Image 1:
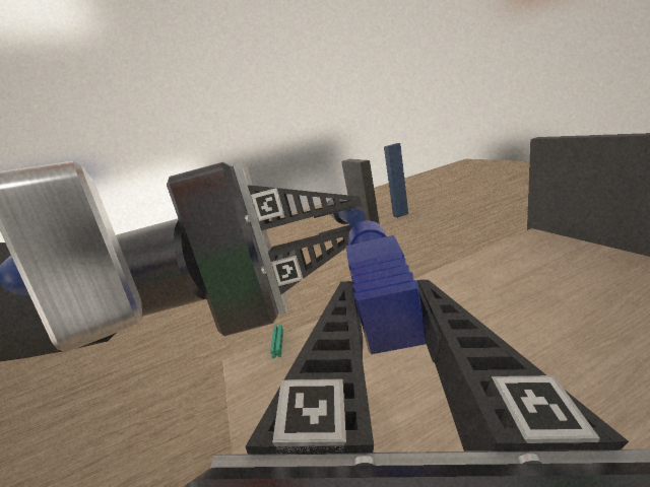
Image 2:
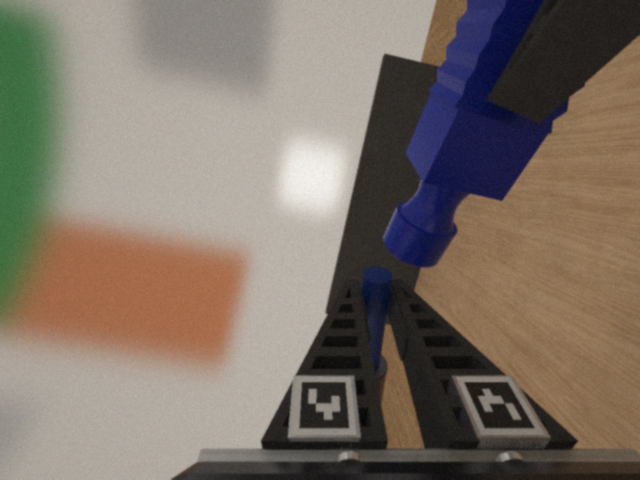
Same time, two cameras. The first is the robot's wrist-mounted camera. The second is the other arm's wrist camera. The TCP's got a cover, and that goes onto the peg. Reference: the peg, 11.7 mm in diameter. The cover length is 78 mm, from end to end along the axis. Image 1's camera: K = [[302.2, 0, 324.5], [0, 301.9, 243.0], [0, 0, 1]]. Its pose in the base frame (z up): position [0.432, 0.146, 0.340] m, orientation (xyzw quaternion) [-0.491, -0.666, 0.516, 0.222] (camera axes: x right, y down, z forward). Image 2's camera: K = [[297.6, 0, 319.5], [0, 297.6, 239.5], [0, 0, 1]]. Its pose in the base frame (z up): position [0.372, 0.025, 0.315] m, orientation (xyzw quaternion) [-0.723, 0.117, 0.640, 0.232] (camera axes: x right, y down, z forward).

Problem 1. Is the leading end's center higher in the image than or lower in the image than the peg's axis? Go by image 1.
lower
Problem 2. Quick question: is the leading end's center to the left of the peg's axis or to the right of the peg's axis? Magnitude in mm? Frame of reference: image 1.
right, 5 mm
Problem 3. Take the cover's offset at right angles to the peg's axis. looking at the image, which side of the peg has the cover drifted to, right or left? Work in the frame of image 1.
right
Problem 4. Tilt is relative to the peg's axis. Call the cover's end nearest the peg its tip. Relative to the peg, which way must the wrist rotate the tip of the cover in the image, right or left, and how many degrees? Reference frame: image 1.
Left, 4 degrees
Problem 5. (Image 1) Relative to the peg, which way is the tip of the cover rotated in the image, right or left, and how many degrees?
Right, 4 degrees
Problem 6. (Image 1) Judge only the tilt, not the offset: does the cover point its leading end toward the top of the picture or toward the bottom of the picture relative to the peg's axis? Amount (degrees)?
up, 15°
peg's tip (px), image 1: x=356, y=218
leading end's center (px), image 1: x=366, y=238
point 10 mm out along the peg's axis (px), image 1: x=358, y=219
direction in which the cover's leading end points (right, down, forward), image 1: [0.00, -0.41, 0.91]
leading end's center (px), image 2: x=410, y=247
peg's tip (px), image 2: x=377, y=274
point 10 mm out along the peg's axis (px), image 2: x=380, y=253
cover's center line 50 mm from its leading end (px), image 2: x=481, y=116
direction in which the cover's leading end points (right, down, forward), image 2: [-0.23, 0.78, 0.58]
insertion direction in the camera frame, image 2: [0.00, 0.87, 0.49]
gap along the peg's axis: 11 mm
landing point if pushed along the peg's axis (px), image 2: x=406, y=271
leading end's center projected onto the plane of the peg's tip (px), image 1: x=363, y=235
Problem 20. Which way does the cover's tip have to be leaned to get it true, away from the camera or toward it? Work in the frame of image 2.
Toward
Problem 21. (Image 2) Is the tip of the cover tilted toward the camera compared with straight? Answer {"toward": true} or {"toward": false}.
{"toward": false}
